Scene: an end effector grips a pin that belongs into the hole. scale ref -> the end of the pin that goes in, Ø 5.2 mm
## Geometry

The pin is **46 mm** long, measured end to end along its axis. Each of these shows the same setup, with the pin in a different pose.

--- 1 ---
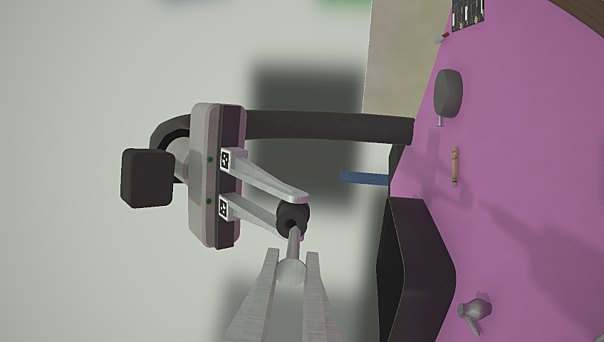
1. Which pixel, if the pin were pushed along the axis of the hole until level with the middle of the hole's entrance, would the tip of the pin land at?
(296, 218)

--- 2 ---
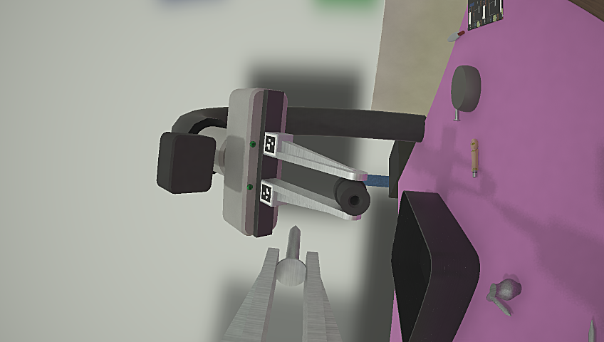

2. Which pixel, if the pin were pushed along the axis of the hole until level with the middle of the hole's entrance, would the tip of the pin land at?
(296, 215)

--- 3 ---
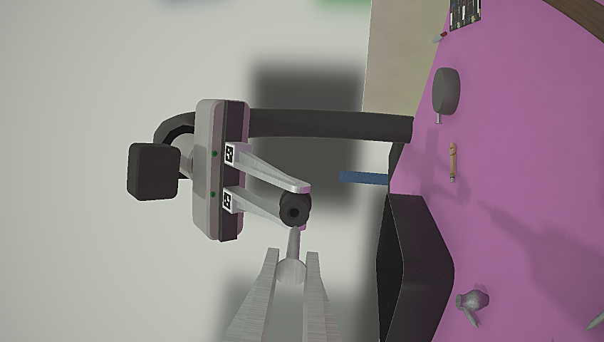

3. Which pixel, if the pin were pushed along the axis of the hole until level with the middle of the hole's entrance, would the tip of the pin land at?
(296, 212)

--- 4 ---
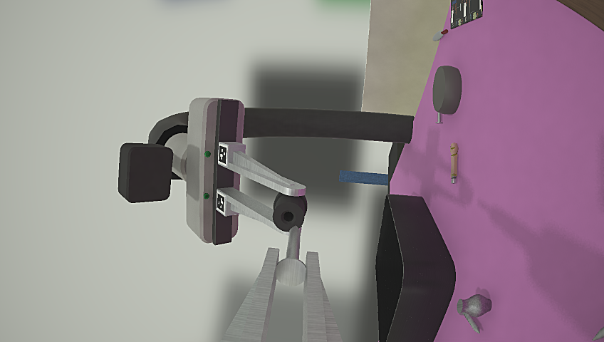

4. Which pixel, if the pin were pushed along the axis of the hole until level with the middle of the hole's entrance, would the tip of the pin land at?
(296, 218)

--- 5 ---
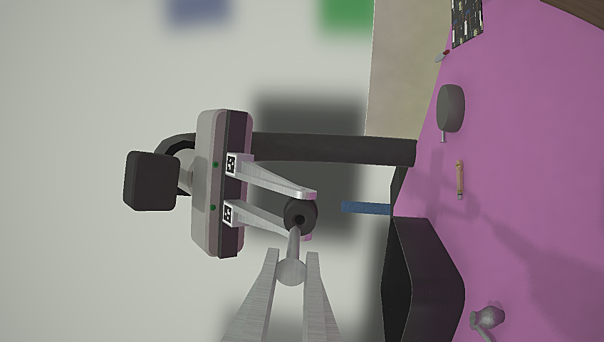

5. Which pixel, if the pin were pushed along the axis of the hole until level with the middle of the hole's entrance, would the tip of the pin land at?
(296, 222)

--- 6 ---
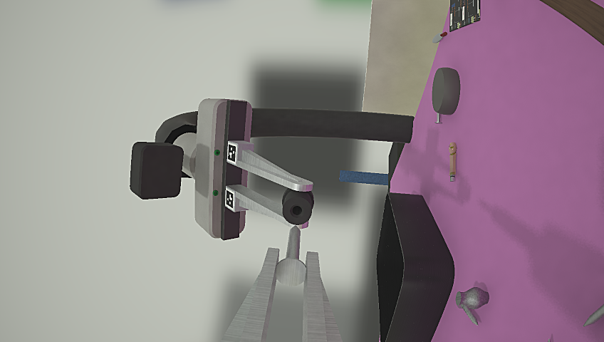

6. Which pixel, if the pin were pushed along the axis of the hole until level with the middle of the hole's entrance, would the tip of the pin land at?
(297, 211)

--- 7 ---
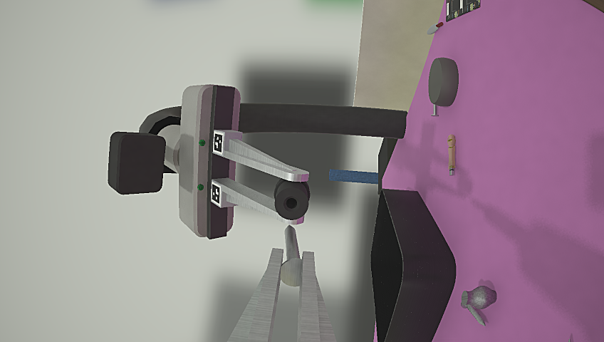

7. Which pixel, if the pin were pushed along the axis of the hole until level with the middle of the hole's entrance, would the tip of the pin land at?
(289, 222)

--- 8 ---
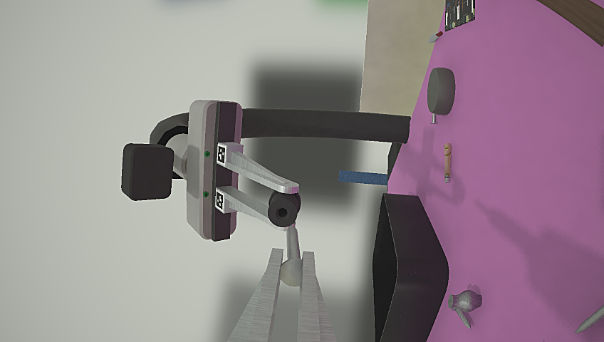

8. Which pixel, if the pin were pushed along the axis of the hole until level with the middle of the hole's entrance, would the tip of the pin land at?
(293, 211)
